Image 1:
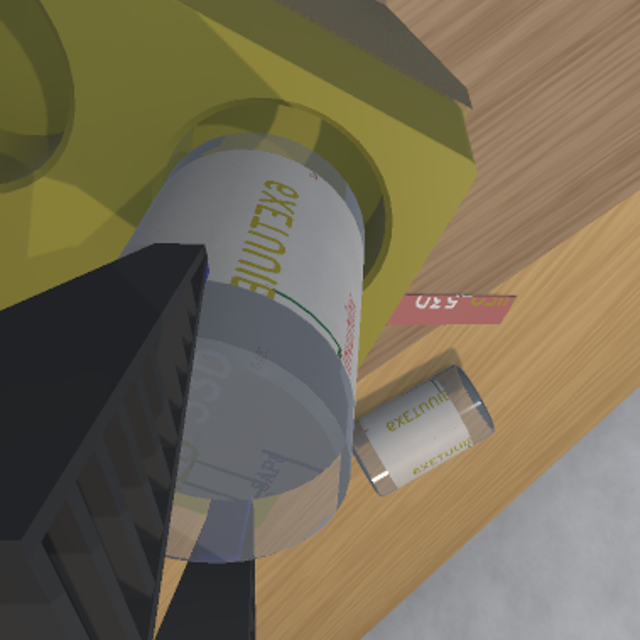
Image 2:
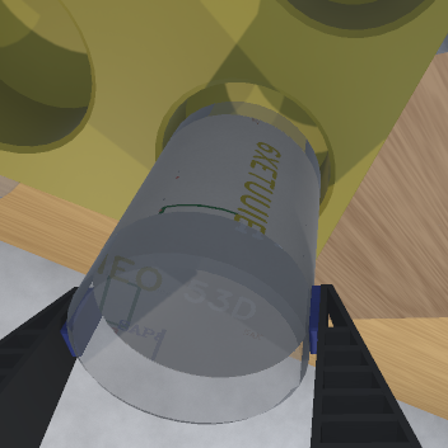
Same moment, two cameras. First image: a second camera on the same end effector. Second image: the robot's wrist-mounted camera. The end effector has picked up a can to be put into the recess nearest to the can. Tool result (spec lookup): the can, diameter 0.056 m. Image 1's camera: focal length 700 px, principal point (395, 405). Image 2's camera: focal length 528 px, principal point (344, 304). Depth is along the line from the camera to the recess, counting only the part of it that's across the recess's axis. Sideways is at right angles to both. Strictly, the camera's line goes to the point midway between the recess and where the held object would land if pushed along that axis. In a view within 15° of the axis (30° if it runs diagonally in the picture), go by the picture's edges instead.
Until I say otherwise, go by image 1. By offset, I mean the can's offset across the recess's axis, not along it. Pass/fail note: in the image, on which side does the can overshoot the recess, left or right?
Left
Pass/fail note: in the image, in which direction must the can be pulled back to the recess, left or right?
Right
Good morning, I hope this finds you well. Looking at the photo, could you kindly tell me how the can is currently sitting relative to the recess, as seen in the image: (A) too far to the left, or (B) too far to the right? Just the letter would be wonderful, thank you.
A
